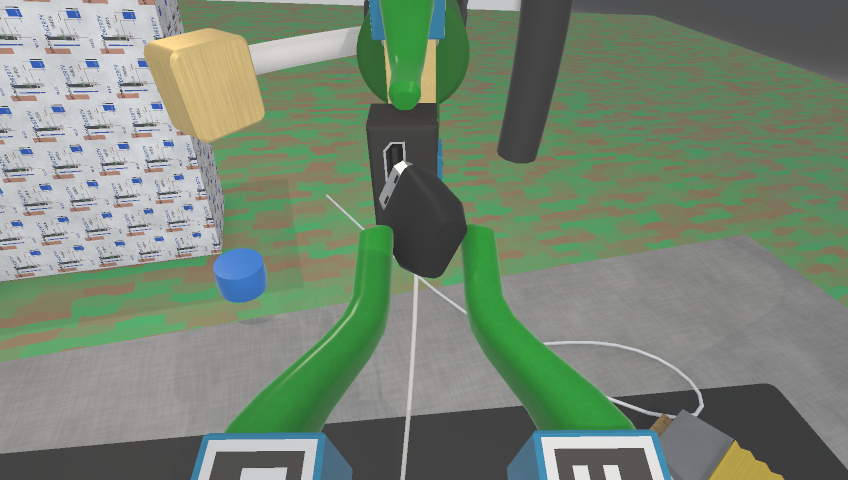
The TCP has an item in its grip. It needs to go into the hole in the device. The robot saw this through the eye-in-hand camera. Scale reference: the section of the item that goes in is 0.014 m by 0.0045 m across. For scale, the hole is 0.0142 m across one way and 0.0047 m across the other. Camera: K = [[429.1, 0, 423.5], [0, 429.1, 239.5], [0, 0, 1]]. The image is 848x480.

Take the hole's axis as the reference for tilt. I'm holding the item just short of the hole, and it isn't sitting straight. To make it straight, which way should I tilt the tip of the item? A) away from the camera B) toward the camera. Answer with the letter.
B
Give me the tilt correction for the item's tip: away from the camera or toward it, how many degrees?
Toward the camera, 5°
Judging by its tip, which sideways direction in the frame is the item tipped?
Left
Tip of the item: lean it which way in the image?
Right
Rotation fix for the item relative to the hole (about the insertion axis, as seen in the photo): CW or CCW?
CCW
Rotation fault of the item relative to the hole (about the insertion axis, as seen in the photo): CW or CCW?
CW
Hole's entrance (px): (395, 167)
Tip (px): (393, 184)
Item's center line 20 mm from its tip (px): (422, 224)
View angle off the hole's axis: 30°
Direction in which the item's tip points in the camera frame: [-0.39, -0.56, 0.73]
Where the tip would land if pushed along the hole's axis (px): (394, 165)
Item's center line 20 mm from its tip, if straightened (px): (388, 231)
